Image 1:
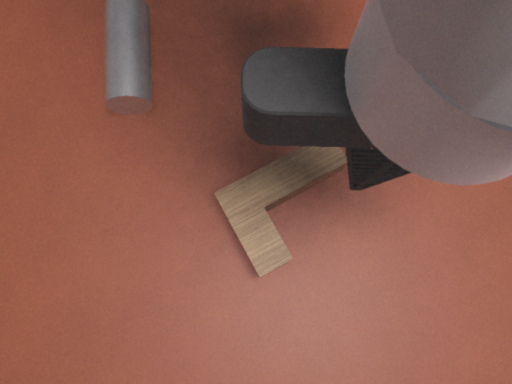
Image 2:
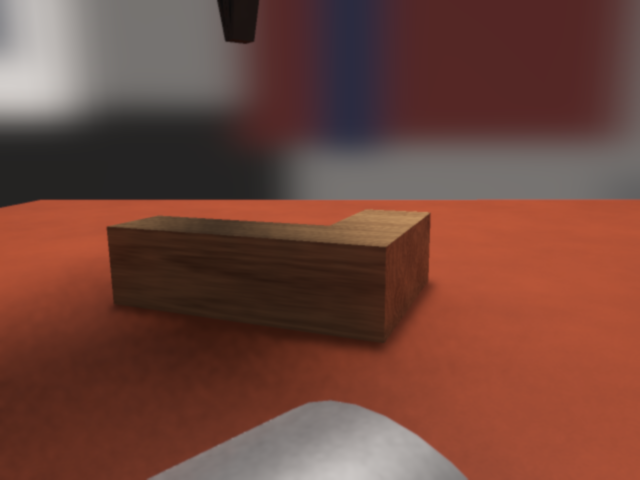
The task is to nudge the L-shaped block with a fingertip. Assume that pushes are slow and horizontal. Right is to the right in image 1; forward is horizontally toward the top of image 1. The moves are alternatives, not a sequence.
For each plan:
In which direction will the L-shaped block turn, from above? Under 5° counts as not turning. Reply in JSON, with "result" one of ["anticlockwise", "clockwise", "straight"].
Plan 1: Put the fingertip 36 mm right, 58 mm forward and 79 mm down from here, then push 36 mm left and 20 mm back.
{"result": "straight"}
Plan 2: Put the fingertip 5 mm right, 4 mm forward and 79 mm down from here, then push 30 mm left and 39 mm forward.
{"result": "anticlockwise"}
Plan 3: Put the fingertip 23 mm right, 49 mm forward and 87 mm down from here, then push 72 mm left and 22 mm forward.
{"result": "anticlockwise"}
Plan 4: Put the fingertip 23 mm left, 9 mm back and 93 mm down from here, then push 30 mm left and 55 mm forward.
{"result": "anticlockwise"}
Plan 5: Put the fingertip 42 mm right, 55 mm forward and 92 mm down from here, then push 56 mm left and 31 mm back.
{"result": "straight"}
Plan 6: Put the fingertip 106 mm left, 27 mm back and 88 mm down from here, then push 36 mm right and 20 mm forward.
{"result": "straight"}
